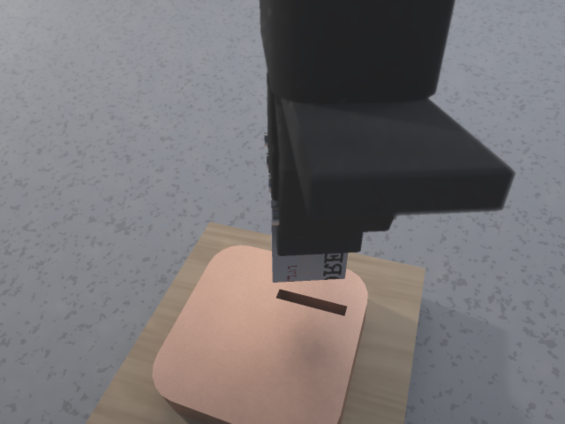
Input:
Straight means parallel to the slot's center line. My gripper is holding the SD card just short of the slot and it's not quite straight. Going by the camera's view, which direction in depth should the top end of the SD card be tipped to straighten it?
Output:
Toward the camera
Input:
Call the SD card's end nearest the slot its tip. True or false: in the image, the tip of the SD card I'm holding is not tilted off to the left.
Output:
False
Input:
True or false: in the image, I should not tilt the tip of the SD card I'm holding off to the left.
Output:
True
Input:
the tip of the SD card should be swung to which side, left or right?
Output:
right
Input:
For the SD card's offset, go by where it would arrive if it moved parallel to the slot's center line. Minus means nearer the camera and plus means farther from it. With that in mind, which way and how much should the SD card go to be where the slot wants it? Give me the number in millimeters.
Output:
+1.7 mm
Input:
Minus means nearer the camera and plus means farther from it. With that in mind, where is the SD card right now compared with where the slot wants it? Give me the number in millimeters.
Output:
-1.7 mm
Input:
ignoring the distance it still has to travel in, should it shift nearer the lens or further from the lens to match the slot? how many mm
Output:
further from the lens, 1.7 mm
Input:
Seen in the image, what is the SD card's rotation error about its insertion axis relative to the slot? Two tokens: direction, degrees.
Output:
anticlockwise 24
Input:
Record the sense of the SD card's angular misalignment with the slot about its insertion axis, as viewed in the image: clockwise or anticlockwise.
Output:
anticlockwise
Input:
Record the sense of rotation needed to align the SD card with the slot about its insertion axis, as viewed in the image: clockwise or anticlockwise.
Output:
clockwise
